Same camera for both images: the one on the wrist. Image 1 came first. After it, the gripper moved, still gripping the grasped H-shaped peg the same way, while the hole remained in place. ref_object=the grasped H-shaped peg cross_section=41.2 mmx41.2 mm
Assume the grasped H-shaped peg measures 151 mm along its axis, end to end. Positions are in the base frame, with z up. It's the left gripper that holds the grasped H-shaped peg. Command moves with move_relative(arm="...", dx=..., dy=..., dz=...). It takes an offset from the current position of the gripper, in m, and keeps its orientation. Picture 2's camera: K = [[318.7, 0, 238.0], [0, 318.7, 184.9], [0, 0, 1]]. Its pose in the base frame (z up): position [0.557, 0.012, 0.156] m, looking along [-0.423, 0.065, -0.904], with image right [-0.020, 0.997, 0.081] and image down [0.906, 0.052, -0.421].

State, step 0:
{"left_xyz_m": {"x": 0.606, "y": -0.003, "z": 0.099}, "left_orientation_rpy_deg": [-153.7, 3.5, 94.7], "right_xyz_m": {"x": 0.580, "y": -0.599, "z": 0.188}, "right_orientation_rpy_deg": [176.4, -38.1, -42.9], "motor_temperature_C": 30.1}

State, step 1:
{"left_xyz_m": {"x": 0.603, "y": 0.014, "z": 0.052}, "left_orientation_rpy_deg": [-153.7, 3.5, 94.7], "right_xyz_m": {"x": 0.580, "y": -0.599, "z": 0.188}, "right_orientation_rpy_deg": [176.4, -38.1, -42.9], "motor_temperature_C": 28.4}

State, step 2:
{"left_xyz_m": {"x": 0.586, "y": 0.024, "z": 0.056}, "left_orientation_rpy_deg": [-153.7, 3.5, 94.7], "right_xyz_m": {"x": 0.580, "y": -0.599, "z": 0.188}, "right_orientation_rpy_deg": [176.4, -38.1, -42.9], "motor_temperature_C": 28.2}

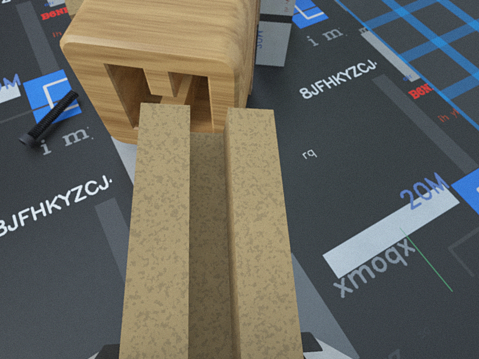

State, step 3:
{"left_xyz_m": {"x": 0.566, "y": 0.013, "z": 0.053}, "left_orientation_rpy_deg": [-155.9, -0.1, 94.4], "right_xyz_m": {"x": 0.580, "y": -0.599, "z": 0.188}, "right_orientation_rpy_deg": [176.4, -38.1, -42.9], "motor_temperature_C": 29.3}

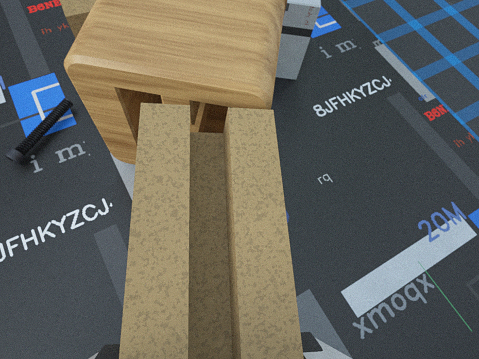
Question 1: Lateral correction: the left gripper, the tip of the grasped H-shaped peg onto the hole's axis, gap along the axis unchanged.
move_relative(arm="left", dx=-0.002, dy=-0.012, dz=-0.010)
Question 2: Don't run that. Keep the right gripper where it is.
move_relative(arm="right", dx=0.000, dy=0.000, dz=0.000)
